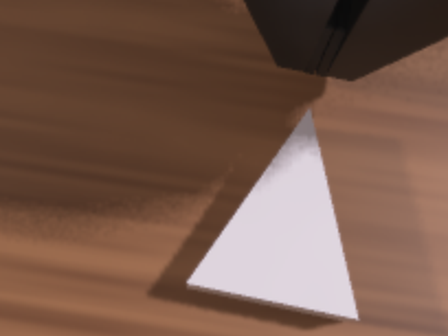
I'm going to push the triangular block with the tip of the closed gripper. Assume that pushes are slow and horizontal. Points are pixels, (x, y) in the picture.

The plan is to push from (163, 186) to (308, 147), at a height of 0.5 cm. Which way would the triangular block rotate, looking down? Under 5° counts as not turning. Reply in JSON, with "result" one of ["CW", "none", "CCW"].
{"result": "CW"}

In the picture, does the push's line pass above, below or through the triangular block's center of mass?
Above it

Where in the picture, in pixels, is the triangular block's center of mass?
(281, 239)

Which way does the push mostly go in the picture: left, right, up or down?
right
